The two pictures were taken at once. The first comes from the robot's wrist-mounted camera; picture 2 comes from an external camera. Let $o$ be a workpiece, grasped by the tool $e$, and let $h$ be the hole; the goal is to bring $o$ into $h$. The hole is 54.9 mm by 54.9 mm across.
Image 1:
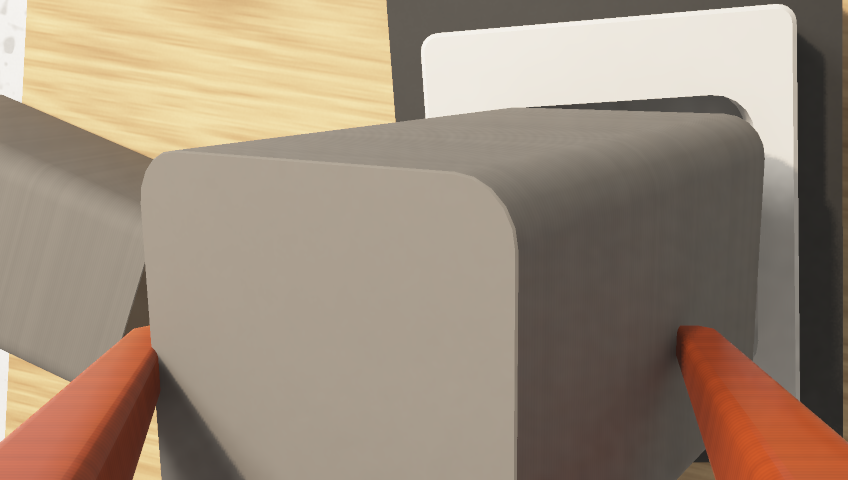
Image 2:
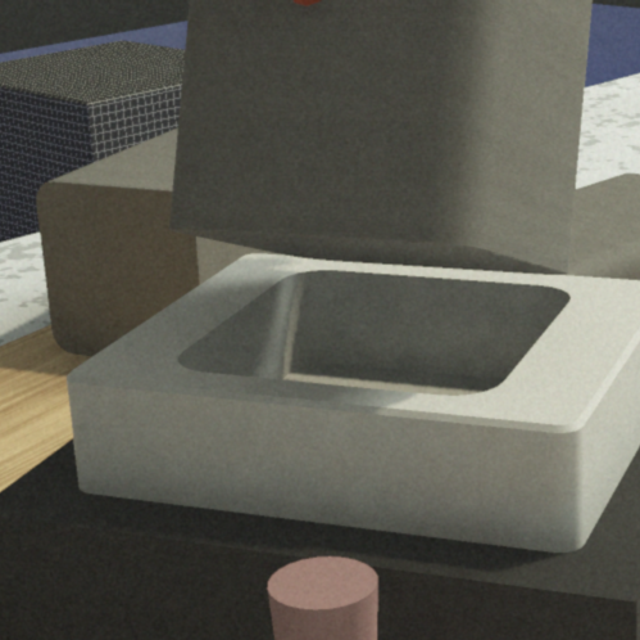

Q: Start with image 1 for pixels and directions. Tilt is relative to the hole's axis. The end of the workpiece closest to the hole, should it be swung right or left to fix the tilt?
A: It should be swung left.

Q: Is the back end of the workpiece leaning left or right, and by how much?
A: Left, 22°

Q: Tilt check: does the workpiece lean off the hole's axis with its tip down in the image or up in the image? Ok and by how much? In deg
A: Up, 2°

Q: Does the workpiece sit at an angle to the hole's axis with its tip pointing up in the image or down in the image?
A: Up

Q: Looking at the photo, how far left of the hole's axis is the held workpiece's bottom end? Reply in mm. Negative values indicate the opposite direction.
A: -0.5

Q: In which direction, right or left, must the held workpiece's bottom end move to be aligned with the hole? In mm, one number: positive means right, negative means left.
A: -0.5
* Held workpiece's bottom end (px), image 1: (608, 257)
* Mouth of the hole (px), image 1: (608, 243)
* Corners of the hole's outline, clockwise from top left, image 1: (461, 111), (754, 92), (758, 379), (478, 379)
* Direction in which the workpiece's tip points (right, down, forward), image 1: [0.57, -0.17, 0.80]
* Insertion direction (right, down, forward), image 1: [0.22, -0.17, 0.96]
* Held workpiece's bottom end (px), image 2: (376, 253)
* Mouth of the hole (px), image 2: (382, 325)
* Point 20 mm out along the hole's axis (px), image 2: (376, 210)
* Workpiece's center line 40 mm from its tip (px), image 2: (397, 13)
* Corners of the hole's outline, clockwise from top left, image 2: (160, 367), (297, 267), (580, 288), (489, 399)
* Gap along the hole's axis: 12.8 mm
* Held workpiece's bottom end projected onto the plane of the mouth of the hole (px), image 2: (379, 326)
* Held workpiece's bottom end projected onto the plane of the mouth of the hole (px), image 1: (610, 245)
